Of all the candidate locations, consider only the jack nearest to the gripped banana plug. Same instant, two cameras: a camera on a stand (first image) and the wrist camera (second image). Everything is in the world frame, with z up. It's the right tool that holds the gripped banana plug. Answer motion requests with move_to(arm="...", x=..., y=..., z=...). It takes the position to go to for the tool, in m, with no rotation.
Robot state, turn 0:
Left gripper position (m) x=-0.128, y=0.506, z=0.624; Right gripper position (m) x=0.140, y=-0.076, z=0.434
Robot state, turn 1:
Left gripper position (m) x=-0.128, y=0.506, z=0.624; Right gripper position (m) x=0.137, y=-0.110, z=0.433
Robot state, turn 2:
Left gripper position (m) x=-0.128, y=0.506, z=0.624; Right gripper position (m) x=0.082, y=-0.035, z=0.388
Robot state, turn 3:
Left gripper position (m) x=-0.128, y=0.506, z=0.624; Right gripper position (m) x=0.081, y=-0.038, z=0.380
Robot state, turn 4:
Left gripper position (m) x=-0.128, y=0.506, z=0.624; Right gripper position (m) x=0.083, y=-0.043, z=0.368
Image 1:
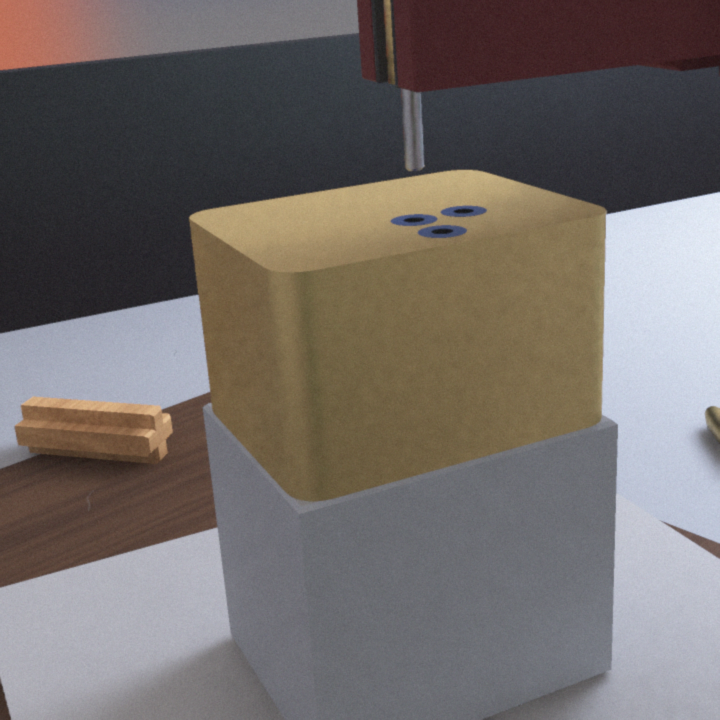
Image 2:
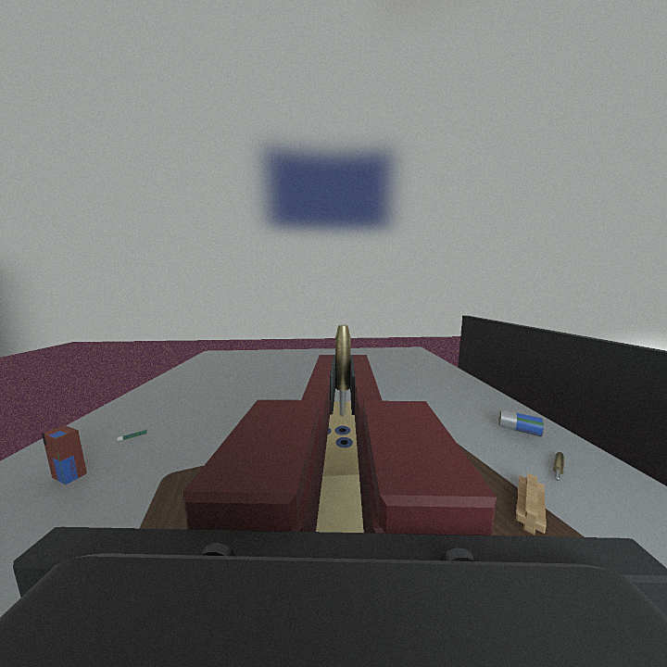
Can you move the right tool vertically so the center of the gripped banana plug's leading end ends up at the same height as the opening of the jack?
move_to(arm="right", x=0.083, y=-0.043, z=0.357)
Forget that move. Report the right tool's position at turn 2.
x=0.082, y=-0.035, z=0.388
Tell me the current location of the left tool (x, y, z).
x=-0.128, y=0.506, z=0.624
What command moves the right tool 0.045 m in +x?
move_to(arm="right", x=0.128, y=-0.043, z=0.368)
